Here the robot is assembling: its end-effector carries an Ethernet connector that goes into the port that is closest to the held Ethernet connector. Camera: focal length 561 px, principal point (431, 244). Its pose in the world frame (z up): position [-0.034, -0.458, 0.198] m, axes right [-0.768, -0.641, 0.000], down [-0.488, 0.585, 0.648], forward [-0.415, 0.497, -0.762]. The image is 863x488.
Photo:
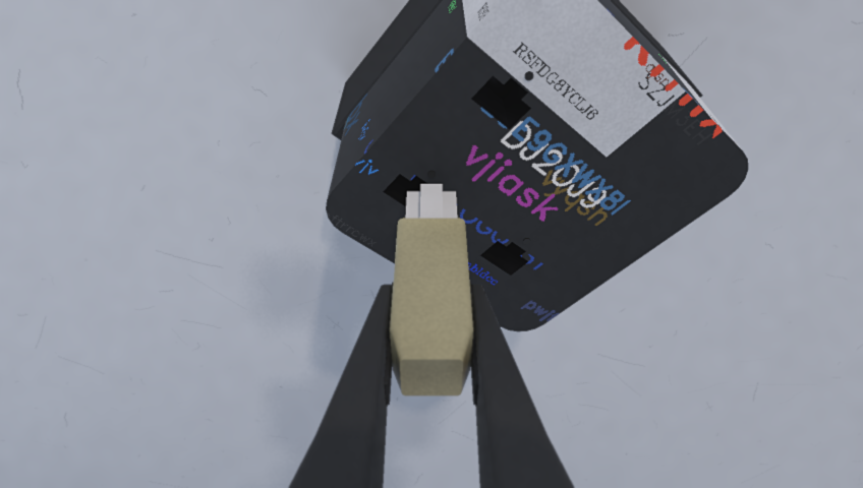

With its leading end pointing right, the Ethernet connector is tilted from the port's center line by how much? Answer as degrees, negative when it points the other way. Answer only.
0.0

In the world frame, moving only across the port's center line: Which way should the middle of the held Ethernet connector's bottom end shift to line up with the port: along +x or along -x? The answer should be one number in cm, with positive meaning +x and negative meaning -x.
0.26

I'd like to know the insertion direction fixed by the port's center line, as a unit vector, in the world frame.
[0.00, 0.00, -1.00]

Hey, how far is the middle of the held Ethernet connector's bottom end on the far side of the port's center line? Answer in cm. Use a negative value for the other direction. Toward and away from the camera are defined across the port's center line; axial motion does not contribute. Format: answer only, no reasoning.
-0.26

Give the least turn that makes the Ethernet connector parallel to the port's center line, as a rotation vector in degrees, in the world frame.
[0, 0, 0]

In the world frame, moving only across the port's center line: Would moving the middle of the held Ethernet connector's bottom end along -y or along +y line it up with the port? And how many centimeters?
+y, 0.53 cm

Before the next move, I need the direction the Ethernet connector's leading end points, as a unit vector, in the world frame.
[0.00, 0.00, -1.00]

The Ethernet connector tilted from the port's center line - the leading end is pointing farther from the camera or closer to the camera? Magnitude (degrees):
0.0°

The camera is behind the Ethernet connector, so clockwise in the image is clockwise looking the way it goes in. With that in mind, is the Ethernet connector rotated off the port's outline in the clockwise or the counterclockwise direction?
It's rotated off in the counterclockwise direction.

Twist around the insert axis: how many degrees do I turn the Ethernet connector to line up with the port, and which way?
39.8°, clockwise
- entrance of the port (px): (410, 195)
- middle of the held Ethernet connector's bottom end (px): (431, 202)
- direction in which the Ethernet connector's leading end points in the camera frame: [0.00, -0.65, 0.76]
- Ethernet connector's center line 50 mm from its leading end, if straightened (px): (431, 371)
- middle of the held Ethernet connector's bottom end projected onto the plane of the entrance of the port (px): (431, 187)
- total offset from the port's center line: 0.59 cm
